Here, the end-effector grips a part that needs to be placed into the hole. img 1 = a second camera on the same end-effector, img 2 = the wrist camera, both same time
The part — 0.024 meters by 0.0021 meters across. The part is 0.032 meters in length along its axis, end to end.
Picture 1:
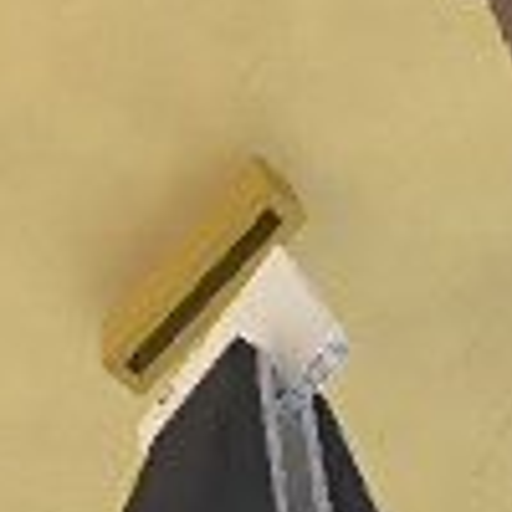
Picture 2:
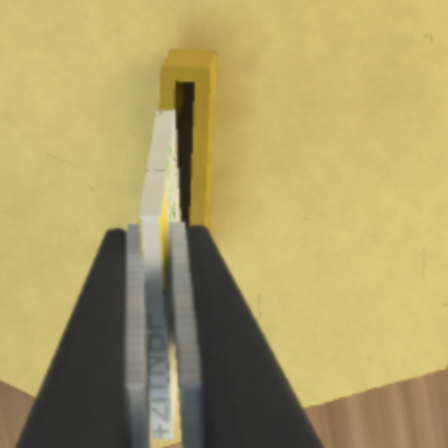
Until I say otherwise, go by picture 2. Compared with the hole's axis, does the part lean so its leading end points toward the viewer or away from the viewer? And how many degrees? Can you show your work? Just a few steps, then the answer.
If it were straight, the part would be seen about 18° from end-on
It's seen about 22° from end-on
Its back end leans 22 - 18 = 4° away from the viewer, so its leading end points toward the viewer
Answer: 4 degrees toward
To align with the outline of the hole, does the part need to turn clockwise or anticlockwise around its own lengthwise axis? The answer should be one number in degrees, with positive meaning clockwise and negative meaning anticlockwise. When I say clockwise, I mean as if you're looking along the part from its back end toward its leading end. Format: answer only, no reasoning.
4
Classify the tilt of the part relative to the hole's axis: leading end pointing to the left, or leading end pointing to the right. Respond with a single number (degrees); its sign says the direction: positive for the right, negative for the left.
-5
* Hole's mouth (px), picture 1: (203,293)
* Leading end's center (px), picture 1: (214,341)
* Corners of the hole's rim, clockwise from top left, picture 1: (268,206), (285,220), (140,377), (123,364)
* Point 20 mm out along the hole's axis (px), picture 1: (220,364)
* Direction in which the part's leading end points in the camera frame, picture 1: [-0.04, -0.20, 0.98]
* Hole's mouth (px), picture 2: (181,175)
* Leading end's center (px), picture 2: (170,205)
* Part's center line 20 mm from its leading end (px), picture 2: (162,278)
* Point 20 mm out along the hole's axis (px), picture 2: (165,222)
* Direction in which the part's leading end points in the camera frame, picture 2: [0.13, -0.31, 0.94]
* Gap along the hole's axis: 13.8 mm
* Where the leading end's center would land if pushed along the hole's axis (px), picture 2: (181,174)
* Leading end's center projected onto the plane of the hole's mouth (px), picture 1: (203,294)
